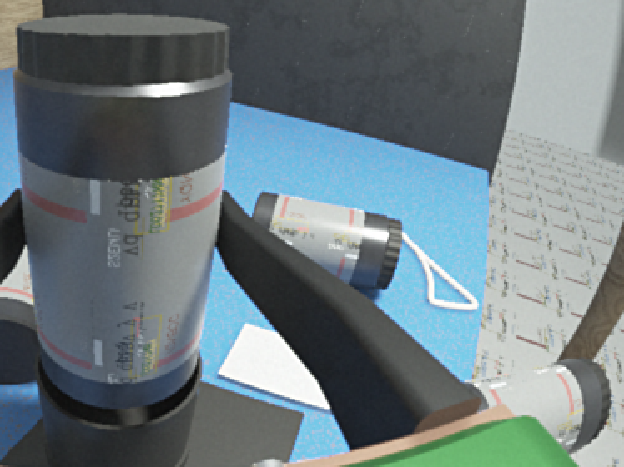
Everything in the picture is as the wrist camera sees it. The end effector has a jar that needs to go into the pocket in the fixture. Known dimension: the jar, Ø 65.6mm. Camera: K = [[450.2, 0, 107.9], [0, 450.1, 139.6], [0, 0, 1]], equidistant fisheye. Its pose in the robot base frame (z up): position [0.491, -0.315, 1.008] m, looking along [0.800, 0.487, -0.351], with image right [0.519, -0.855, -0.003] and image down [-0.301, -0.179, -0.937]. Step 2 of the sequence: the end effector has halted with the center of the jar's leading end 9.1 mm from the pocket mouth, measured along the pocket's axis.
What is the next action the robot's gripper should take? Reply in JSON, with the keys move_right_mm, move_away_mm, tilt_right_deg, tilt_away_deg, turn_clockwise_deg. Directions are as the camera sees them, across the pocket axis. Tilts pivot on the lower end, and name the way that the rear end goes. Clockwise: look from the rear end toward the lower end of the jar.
{"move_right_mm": -0.1, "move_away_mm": 1.4, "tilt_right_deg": 0, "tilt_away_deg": 0, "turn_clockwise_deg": 0}
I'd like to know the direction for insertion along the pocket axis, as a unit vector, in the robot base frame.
[0.00, 0.00, -1.00]
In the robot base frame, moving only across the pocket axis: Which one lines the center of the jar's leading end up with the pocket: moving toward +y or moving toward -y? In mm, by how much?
+y, 0.8 mm
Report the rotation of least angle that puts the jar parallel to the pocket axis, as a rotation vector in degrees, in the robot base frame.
[0, 0, 0]
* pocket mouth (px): [118, 361]
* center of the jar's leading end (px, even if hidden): [119, 349]
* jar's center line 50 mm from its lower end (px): [120, 254]
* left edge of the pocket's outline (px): [39, 358]
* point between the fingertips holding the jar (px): [121, 214]
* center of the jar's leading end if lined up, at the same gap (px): [118, 347]
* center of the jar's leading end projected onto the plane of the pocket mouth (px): [118, 363]
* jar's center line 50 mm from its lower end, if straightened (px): [120, 255]
